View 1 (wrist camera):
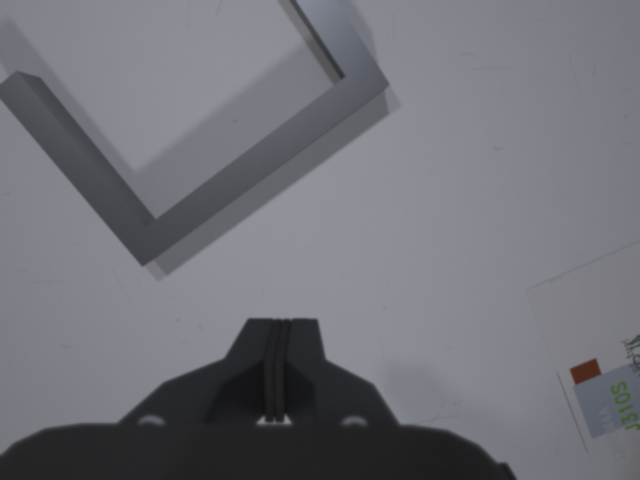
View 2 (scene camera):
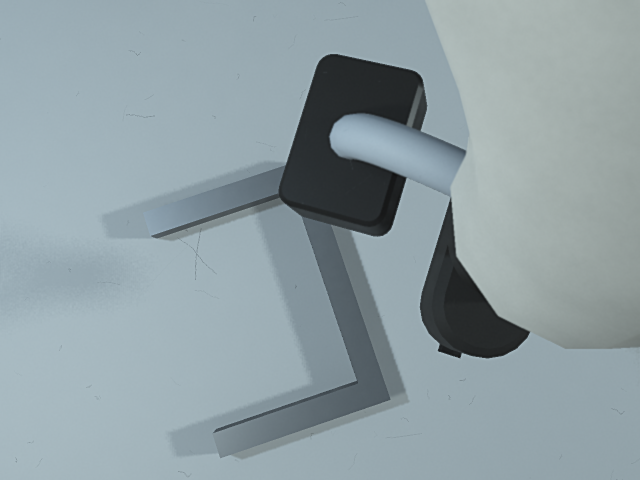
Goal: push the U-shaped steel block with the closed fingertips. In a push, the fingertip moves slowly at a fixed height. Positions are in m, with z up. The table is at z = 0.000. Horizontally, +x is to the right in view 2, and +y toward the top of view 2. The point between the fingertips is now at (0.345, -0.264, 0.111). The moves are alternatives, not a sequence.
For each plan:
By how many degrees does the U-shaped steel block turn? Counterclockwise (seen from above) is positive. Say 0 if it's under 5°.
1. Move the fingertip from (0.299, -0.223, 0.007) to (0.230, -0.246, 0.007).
29
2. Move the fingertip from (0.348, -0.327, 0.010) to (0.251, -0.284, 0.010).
-22
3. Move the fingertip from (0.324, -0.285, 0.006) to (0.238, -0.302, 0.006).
-31
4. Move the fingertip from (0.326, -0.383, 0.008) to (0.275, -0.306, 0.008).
0
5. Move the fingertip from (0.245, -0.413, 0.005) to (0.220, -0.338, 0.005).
-16
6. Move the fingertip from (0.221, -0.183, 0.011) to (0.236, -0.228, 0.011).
0
